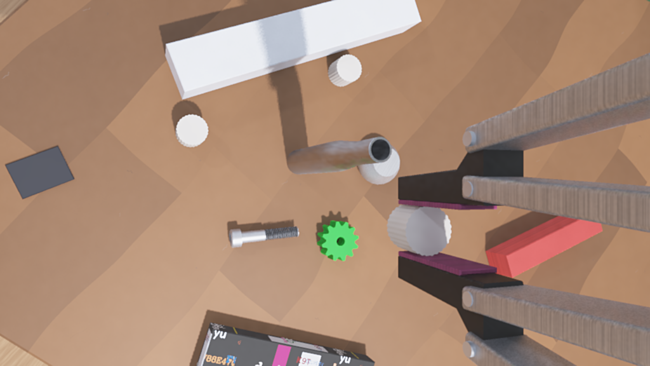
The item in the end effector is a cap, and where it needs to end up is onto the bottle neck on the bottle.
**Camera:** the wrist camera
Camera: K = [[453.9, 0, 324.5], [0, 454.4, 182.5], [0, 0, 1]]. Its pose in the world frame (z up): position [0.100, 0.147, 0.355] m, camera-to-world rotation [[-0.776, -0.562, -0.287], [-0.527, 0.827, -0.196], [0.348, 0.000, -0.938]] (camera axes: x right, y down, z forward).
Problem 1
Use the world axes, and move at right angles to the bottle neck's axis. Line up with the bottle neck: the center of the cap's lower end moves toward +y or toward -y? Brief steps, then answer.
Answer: Move toward the bottom of the picture ≈ -33.5 mm, along [-0.55, 0.83, 0.00]
Move further from the camera ≈ -2.3 mm, along [-0.83, -0.55, 0.00]
y: -33.5 × 0.83 + -2.3 × -0.55 = -26.5 mm
Final answer: -y
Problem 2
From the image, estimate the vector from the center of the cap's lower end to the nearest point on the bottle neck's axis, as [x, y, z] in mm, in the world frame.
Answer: [20.3, -26.7, 0.0]
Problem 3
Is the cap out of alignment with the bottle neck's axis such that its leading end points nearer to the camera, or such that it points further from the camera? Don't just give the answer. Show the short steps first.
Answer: If it were straight, the cap would be seen about 31° from end-on
It's seen about 26° from end-on
Its back end leans 31 - 26 = 5° nearer to the camera, so its leading end points further from the camera
Final answer: Further
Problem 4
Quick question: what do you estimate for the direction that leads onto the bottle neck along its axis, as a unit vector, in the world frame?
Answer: [0.00, 0.00, -1.00]
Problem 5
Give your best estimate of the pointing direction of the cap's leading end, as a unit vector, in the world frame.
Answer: [-0.08, -0.06, -1.00]
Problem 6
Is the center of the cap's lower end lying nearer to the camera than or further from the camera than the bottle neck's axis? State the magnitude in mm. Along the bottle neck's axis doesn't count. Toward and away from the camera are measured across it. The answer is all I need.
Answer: 2.3 mm further
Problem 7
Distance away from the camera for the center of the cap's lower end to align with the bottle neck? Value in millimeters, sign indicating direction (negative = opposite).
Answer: -2.3
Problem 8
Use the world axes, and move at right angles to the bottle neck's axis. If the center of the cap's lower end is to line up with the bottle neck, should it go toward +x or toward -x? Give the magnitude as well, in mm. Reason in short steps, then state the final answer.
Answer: Move toward the bottom of the picture ≈ -33.5 mm, along [-0.55, 0.83, 0.00]
Move further from the camera ≈ -2.3 mm, along [-0.83, -0.55, 0.00]
x: -33.5 × -0.55 + -2.3 × -0.83 = 20.3 mm
Final answer: 20.3 mm +x
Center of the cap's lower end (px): (408, 226)
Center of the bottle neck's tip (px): (380, 149)
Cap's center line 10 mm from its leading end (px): (419, 228)
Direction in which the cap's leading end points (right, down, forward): [-0.26, 0.00, 0.97]
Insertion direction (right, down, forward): [-0.35, 0.00, 0.94]
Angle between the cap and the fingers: 3 deg
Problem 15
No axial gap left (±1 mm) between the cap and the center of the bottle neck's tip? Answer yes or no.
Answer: No
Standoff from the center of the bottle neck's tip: 21.5 mm
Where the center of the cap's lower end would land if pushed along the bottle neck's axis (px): (384, 222)
